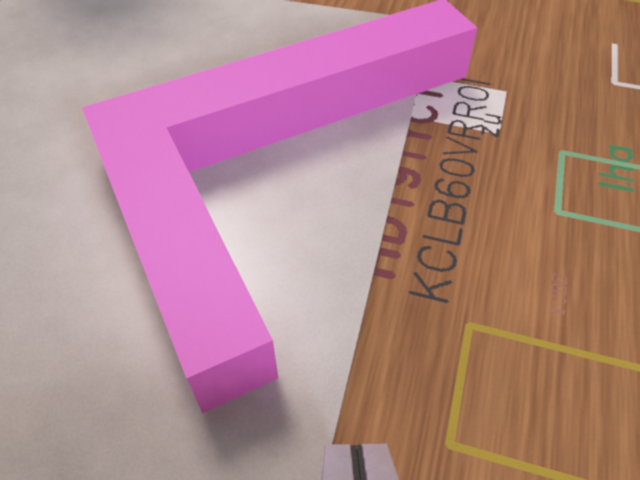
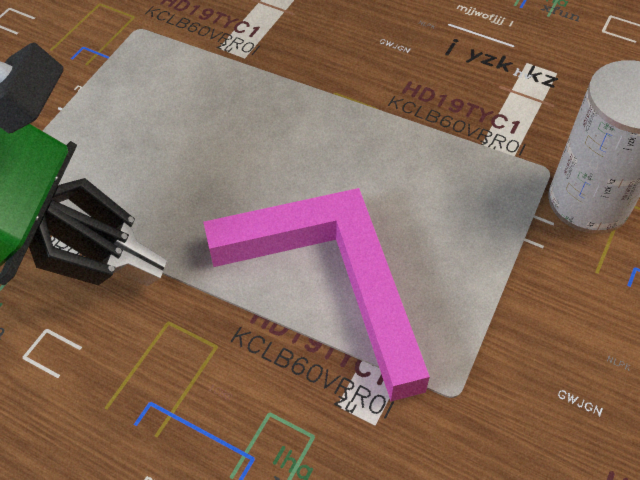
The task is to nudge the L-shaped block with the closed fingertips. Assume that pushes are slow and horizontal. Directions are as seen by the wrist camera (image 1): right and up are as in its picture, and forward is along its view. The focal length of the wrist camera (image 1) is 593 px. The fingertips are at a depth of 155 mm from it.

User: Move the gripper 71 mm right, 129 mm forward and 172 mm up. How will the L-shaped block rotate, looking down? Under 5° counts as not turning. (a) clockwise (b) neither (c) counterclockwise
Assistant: b

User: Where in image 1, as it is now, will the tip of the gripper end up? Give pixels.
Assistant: (488, 12)

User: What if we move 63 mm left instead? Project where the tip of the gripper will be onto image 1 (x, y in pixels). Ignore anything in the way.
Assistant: (114, 479)

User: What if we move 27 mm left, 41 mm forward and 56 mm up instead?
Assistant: (267, 261)
